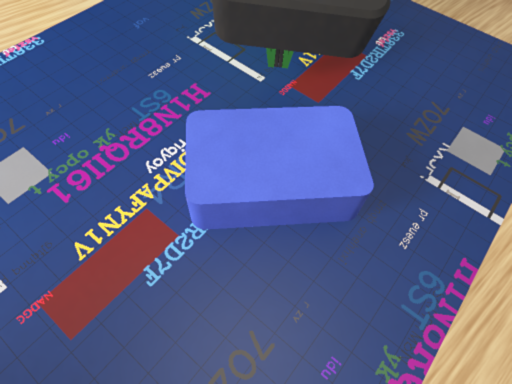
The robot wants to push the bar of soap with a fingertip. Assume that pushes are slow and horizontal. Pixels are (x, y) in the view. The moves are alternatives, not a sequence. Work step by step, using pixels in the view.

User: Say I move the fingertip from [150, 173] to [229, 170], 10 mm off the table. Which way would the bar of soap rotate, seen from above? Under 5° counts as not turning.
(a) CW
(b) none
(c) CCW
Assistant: Center of mass: [273, 165]
The line of the push goes through the center of mass.
That leaves almost no lever to turn it.
Answer: b

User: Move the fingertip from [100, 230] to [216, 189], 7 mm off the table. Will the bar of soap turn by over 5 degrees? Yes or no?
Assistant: Center of mass: [273, 165]
Looking along the push, its line passes 1 mm left of the center of mass.
That leaves almost no lever to turn it.
Answer: No
